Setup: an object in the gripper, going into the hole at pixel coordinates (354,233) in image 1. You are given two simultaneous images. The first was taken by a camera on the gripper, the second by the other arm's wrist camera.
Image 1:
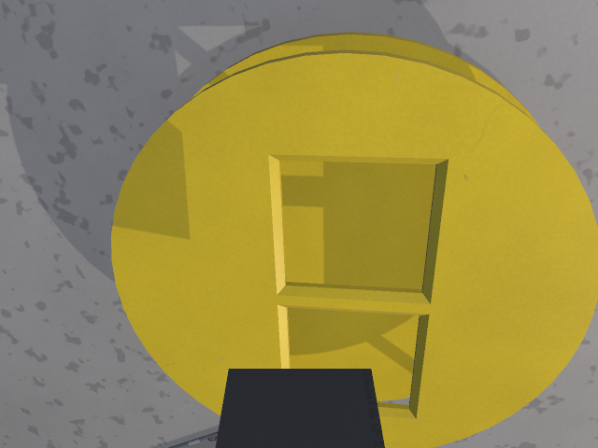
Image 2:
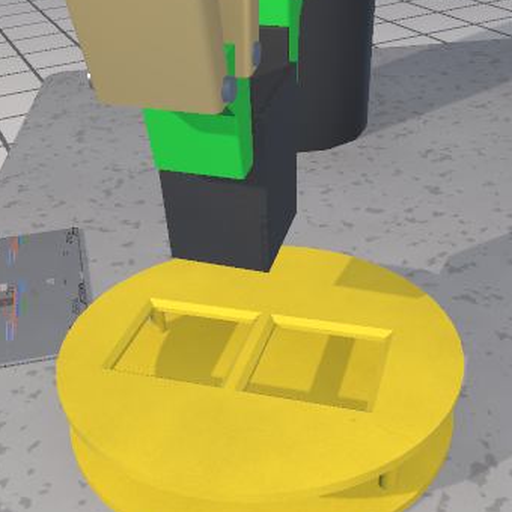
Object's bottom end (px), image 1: (300, 418)
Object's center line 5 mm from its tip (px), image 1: (300, 438)
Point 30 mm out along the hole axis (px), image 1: (347, 318)
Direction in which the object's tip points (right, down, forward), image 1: [0.00, -0.47, 0.88]
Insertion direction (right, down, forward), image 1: [0.13, -0.50, 0.86]
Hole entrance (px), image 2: (317, 358)
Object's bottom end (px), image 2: (235, 235)
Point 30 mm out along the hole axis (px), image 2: (319, 267)
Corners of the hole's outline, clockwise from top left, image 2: (275, 318), (386, 333), (366, 406), (243, 386)
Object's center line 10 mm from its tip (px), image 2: (233, 204)
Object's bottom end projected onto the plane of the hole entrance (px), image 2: (240, 328)
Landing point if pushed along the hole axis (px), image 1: (316, 318)
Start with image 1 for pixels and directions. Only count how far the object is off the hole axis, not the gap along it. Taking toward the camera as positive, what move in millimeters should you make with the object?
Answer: 26.3 mm
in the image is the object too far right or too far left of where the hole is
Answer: too far left
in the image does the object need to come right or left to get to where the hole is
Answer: right
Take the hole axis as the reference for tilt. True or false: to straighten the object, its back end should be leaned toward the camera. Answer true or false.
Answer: false
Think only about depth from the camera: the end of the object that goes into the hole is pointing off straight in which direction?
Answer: Away from the camera
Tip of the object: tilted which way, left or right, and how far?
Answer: 7.5° to the left
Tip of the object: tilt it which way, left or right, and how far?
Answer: 7.5° to the right
